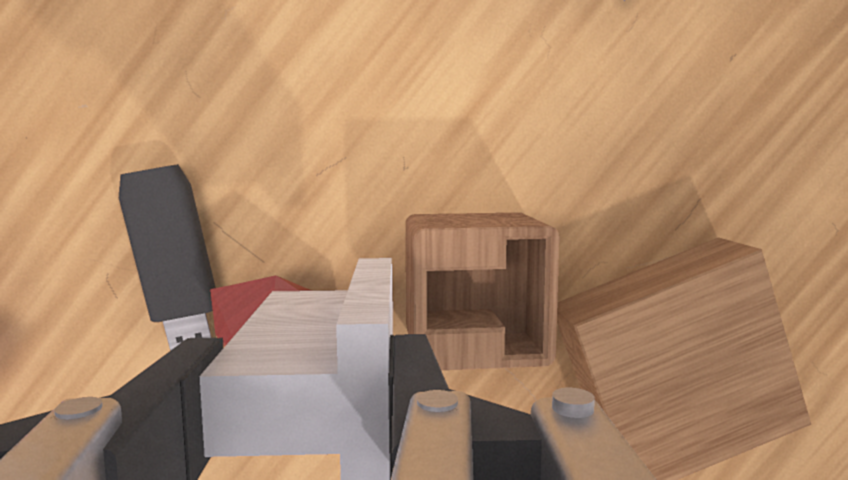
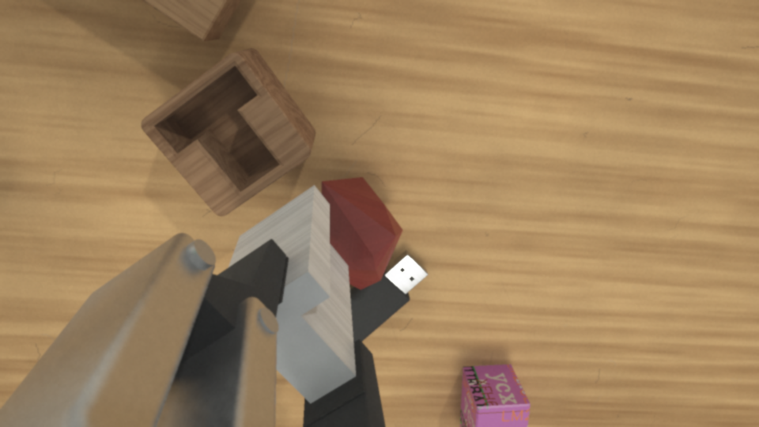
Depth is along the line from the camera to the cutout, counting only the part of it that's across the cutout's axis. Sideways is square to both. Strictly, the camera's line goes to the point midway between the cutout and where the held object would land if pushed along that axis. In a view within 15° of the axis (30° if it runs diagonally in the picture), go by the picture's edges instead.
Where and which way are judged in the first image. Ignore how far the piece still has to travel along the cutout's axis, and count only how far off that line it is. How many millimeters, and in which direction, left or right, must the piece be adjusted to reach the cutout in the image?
36.4 mm, right

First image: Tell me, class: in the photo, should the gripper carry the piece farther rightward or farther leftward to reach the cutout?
It should carry it farther rightward.

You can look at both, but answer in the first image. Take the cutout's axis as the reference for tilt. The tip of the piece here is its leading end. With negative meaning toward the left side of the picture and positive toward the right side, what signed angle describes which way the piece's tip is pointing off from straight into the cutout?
+3°

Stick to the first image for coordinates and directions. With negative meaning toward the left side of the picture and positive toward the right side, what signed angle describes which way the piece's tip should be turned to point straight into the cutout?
-3°
